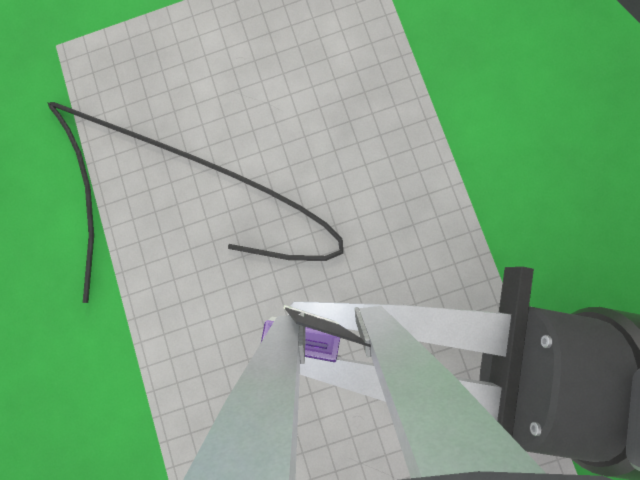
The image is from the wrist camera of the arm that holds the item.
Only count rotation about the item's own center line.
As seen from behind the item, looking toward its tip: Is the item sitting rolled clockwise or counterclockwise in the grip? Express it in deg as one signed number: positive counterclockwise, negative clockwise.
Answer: -24
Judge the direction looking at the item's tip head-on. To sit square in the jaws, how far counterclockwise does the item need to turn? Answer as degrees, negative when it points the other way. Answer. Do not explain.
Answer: -24
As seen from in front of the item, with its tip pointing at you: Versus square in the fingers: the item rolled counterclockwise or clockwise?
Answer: Counterclockwise
